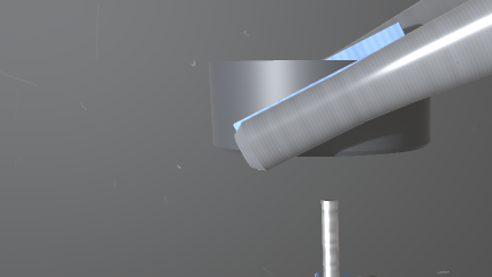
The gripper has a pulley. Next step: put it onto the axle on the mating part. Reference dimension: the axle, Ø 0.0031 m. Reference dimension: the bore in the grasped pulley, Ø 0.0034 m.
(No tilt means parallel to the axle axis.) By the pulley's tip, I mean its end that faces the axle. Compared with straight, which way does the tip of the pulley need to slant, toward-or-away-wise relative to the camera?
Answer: Away from the camera
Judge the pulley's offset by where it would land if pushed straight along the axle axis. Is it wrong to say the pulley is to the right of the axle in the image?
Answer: Yes
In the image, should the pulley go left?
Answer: No
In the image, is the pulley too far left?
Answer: Yes
